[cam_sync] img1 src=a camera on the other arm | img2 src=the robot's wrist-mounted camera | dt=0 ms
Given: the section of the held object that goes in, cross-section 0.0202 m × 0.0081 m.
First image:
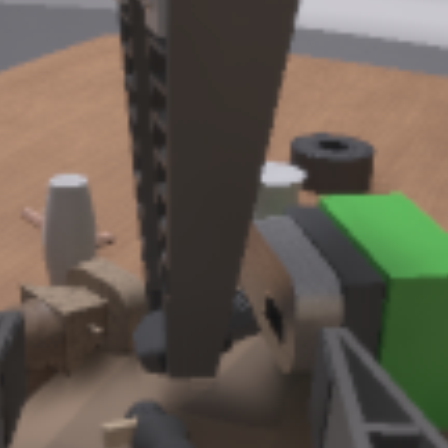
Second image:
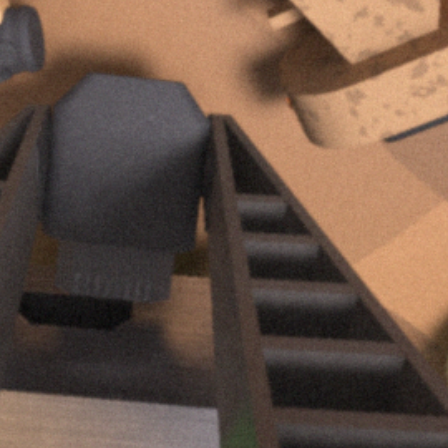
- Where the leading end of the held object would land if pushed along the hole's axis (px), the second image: [111, 317]
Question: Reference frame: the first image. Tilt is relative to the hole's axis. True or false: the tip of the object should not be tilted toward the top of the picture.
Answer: True
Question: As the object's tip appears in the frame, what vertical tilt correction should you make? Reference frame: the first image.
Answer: Tip tilted down
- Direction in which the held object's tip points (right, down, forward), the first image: [0.93, -0.37, -0.06]
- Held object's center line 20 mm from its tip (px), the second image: [124, 180]
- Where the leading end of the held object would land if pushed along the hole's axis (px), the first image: [268, 305]
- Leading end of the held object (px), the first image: [250, 307]
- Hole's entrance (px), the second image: [74, 311]
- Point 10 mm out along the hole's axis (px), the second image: [74, 266]
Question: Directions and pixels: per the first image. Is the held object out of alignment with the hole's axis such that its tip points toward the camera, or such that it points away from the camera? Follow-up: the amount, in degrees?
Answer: 13 degrees toward
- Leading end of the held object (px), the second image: [112, 291]
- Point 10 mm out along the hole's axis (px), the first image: [243, 320]
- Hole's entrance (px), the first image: [274, 318]
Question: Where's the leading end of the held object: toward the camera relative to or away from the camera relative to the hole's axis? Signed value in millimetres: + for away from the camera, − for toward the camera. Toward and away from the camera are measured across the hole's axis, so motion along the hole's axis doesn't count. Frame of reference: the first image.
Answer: +5.6
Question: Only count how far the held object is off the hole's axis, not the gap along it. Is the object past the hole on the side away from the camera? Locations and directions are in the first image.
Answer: Yes
